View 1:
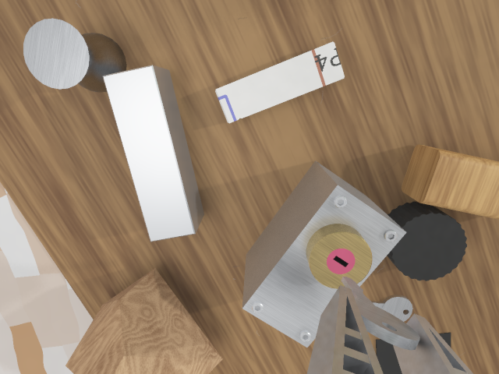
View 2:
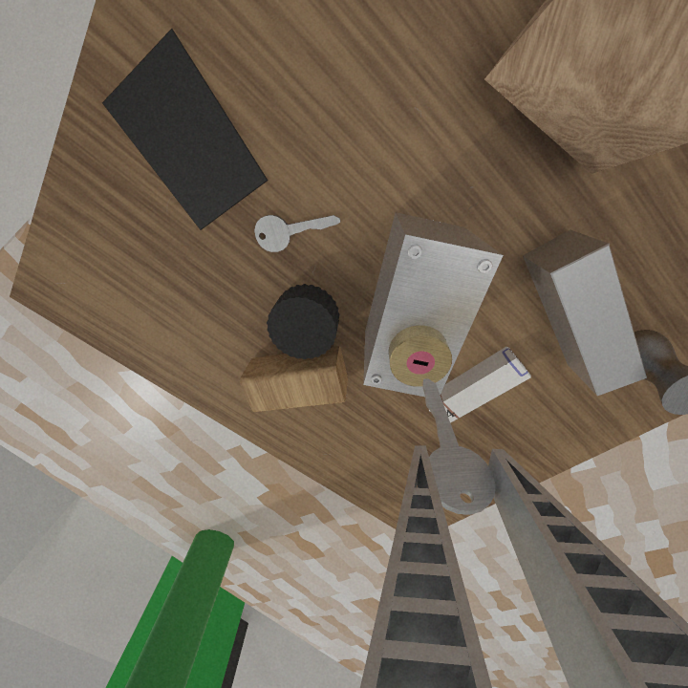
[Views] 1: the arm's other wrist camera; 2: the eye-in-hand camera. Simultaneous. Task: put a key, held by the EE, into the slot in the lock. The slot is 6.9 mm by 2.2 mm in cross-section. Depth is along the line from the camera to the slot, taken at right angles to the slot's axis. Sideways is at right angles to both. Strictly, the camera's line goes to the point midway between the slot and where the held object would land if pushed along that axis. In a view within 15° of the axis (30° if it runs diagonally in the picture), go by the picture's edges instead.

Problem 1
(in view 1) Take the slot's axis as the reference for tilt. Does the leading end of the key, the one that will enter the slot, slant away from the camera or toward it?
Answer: away

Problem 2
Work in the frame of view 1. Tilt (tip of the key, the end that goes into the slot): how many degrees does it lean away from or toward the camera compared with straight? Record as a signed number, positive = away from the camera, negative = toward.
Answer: 13°

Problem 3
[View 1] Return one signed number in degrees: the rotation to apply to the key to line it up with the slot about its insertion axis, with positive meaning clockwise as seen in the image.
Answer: 12

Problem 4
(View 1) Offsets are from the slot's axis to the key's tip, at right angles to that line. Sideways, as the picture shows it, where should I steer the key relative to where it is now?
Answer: Further right
